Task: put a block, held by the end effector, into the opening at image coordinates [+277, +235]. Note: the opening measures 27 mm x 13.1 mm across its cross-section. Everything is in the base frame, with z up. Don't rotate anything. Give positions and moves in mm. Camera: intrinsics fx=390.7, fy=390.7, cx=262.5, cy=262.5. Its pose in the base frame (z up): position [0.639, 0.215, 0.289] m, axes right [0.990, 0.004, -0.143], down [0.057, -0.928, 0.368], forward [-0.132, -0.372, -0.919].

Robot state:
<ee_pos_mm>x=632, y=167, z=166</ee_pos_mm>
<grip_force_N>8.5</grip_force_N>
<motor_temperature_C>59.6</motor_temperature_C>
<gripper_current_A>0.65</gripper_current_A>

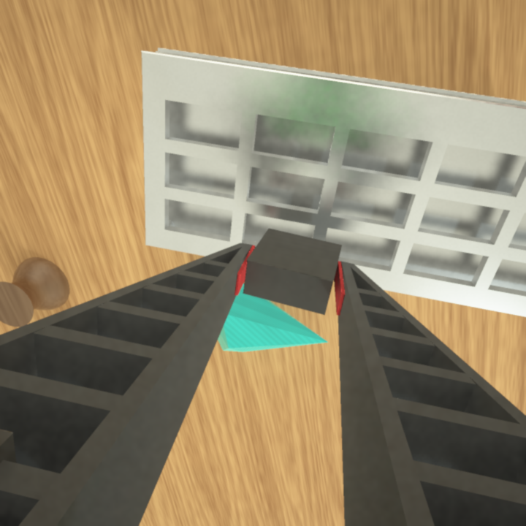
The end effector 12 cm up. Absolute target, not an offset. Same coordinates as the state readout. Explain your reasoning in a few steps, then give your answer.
Now at x=632, y=167, z=166
Move by x=0, y=0, z=120
x: 632 + 0 = 632
y: 167 + 0 = 167
z: 166 + 120 = 286
Answer: x=632, y=167, z=286

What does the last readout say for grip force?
8.5 N

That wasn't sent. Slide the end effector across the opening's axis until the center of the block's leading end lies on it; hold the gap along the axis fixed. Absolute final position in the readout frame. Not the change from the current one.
x=622, y=168, z=166
